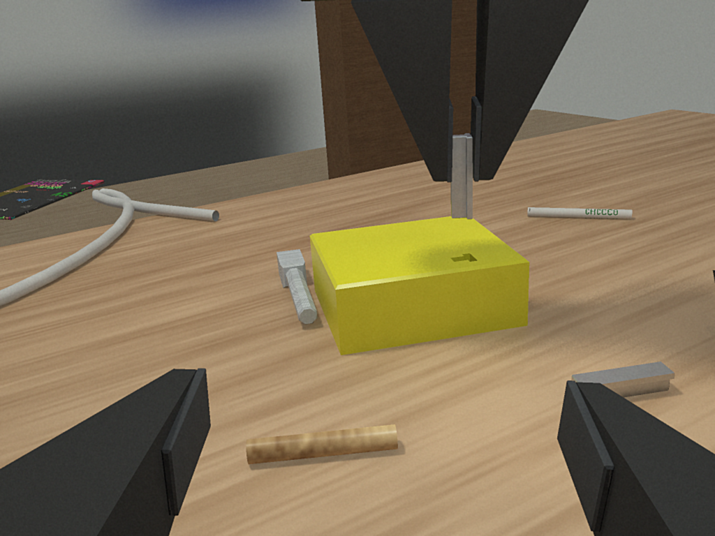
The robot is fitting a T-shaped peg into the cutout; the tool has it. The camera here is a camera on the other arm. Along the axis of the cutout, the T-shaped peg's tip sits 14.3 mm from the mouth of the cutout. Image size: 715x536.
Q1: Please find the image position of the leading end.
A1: (461, 217)
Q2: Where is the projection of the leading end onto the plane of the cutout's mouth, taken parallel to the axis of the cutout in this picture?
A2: (461, 254)
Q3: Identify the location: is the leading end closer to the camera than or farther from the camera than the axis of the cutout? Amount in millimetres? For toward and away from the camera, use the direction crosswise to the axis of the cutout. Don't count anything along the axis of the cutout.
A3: 4 mm farther
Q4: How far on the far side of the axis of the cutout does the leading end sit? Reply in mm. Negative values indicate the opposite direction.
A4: +4
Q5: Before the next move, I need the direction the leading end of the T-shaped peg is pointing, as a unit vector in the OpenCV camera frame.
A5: [0.06, 0.93, 0.36]
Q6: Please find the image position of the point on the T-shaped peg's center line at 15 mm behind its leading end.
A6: (461, 176)
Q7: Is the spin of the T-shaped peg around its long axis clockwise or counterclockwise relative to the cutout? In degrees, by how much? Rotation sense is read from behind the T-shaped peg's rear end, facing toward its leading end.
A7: 14.3° clockwise
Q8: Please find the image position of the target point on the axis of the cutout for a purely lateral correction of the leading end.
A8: (462, 220)
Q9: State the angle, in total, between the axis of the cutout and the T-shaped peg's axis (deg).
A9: 0.0
